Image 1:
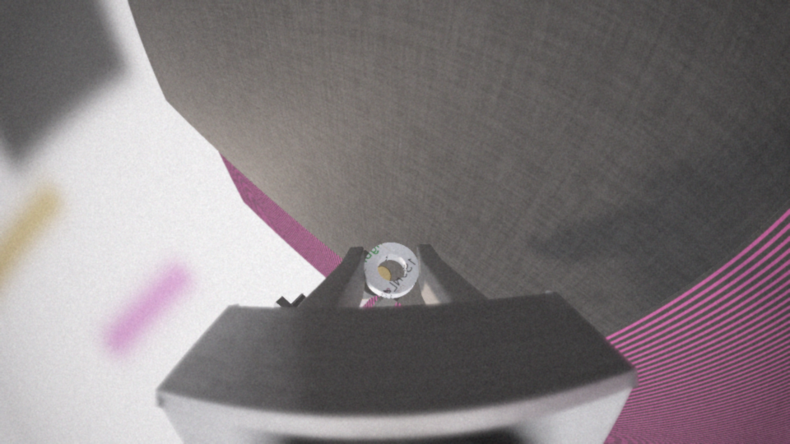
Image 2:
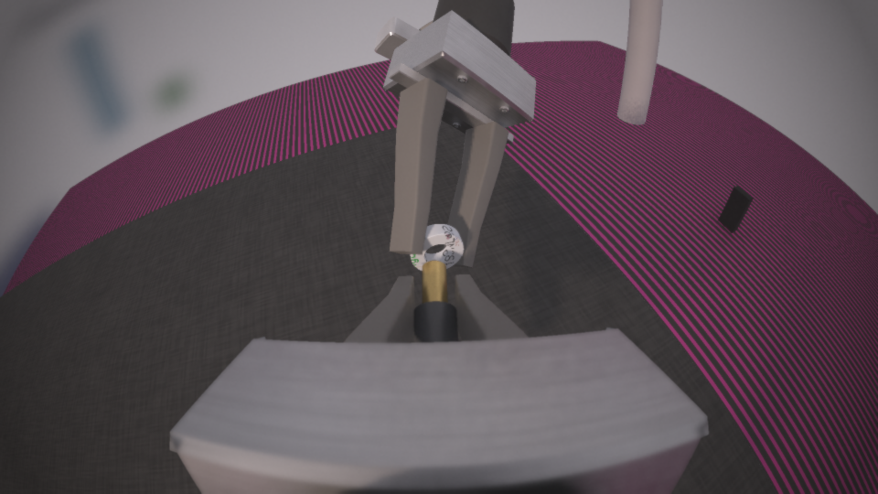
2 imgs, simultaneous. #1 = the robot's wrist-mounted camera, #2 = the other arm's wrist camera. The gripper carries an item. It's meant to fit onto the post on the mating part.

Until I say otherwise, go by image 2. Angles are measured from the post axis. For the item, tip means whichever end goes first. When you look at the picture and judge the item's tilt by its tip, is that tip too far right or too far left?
The tip is too far right.
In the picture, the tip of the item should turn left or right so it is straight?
left
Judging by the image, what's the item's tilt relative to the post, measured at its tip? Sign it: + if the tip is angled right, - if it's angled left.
12°
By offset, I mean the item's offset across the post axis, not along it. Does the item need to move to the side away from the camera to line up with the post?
No
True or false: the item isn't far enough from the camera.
False
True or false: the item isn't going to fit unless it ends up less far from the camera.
True
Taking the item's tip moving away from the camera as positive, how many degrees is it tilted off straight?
-7°
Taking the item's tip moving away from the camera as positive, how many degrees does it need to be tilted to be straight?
7°
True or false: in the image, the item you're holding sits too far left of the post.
False
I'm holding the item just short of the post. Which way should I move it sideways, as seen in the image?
Left.
